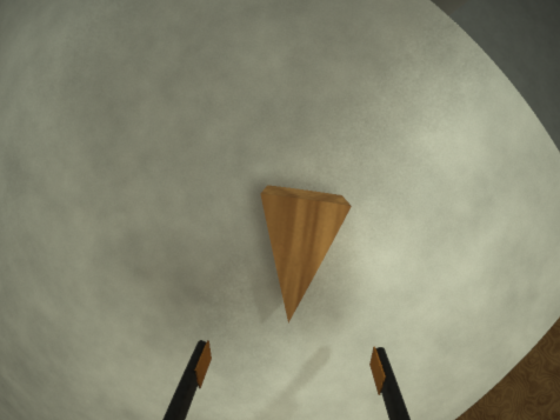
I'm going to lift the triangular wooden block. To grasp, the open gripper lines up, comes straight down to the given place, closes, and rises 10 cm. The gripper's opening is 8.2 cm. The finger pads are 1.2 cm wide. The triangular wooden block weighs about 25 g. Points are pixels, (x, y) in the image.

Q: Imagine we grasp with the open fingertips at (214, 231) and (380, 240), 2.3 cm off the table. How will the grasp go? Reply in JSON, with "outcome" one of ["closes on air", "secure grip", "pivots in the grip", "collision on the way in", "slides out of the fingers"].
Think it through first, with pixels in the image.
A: Way in: clear.
The fingers overlap it by 0.8 cm from their tips.
Width at the pads: 3.2 cm
Once gripped, the pads press on it about 20° from head-on.
Weight: about 25 g
Center of mass: (299, 235), 0.3 cm horizontally from the middle of where it's gripped
The pads can hold that.
Answer: {"outcome": "secure grip"}
